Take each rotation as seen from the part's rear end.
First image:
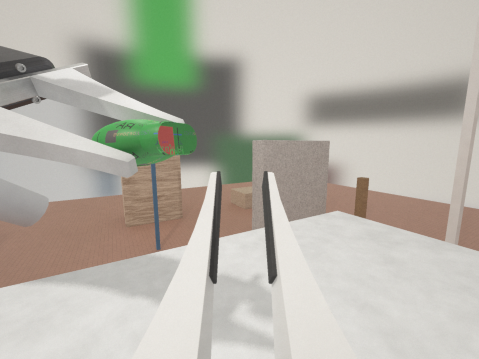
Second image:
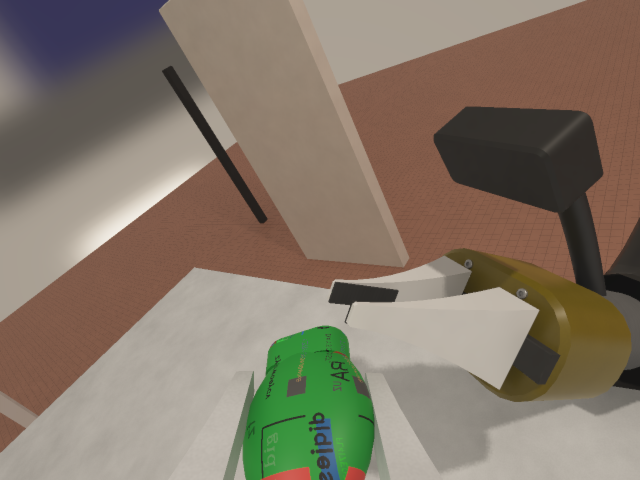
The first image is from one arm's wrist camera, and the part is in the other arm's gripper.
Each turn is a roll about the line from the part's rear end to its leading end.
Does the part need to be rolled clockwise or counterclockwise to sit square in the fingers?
clockwise
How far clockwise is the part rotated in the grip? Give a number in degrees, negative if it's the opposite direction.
-27
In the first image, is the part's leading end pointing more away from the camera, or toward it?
toward
